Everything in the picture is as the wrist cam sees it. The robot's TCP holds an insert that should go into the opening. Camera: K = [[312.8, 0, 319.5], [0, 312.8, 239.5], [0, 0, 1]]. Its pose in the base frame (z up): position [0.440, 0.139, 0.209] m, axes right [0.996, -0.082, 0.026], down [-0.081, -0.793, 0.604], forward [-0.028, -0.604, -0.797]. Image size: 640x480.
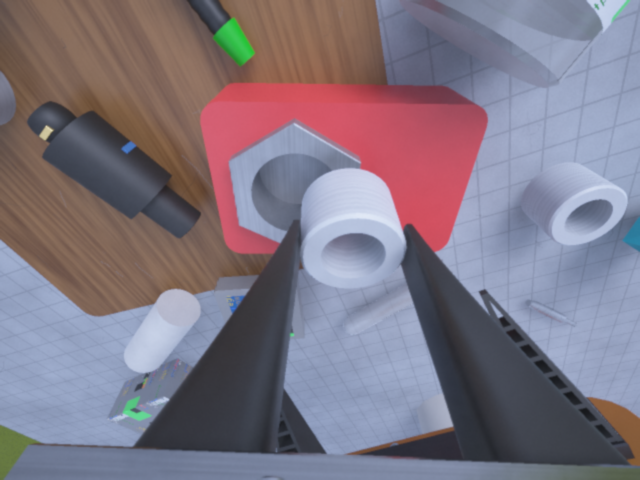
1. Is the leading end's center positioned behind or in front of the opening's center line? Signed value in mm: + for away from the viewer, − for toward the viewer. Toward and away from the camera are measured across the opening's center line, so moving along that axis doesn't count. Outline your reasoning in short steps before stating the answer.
Leading end at (346, 208), opening at (296, 196)
Gap along the axis ≈ 8.3 mm
Pushed straight in, it lands at (344, 198)
Its miss has a component of 4.8 px away from the viewer
Scale that way ≈ 1.99 px/mm
Offset = 4.8 / 1.99 = 2.4 mm
So: 2.4
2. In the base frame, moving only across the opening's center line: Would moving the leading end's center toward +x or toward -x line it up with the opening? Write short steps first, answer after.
Move to the right ≈ -21.3 mm, along [1.00, -0.03, 0.00]
Move away from the viewer ≈ -2.4 mm, along [-0.03, -1.00, 0.00]
x: -21.3 × 1.0 + -2.4 × -0.03 = -21.2 mm
So: -x
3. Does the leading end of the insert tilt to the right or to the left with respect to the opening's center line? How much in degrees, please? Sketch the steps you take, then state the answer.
Leading end at (346, 208)
20 mm back along its center line: (350, 240)
If it were straight, that would be at (351, 236)
The difference has a component of 0.5 px to the left
At about 2.67 px/mm, that's 0.5 / 2.67 = 0.2 mm
Its tail end leans asin(0.2 / 20) = 1° that way, so its leading end points to the right
So: 1 degree right
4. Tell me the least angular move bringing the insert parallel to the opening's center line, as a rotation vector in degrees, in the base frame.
[-6, 1, 0]
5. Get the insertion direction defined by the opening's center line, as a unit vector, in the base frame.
[0.00, 0.00, -1.00]
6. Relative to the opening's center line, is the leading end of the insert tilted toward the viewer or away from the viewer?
Toward
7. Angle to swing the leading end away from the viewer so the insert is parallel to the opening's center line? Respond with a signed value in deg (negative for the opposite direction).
6
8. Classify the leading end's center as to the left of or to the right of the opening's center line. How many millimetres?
21.3 mm right
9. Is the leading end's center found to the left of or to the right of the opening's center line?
Right
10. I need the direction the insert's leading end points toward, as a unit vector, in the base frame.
[0.01, 0.10, -0.99]
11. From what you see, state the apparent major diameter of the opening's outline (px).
89
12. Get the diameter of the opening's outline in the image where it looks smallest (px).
78
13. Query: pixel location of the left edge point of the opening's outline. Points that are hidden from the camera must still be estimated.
(251, 198)
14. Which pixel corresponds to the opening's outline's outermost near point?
(291, 153)
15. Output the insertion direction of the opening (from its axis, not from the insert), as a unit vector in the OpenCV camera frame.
[-0.03, -0.60, 0.80]
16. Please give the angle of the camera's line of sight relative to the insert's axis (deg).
38
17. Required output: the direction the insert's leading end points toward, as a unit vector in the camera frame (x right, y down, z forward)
[-0.02, -0.68, 0.73]
